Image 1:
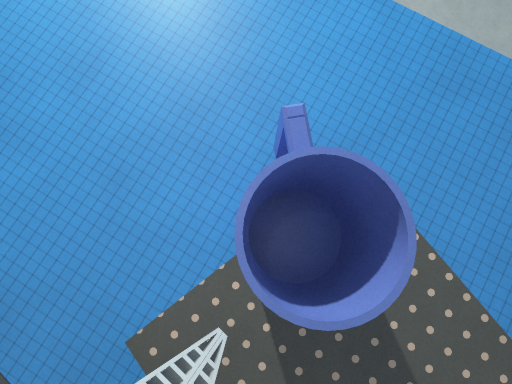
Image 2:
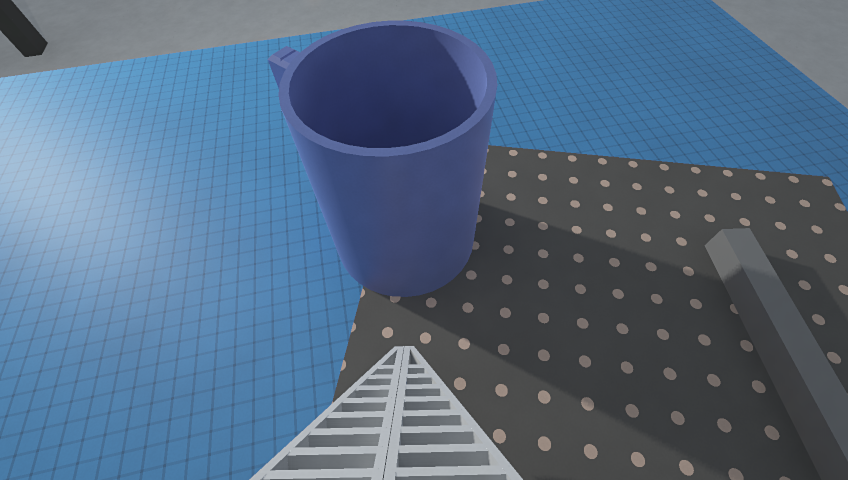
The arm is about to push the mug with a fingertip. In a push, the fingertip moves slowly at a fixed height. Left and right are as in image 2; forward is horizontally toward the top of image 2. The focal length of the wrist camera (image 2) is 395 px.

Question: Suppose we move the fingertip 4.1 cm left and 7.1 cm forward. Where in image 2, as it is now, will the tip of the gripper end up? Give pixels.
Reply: [324, 213]

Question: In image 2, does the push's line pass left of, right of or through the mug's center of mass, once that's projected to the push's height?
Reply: Left of it

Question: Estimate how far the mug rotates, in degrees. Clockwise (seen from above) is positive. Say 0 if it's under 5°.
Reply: 25

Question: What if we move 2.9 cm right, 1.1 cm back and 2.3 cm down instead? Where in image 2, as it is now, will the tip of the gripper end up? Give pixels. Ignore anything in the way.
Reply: [476, 401]
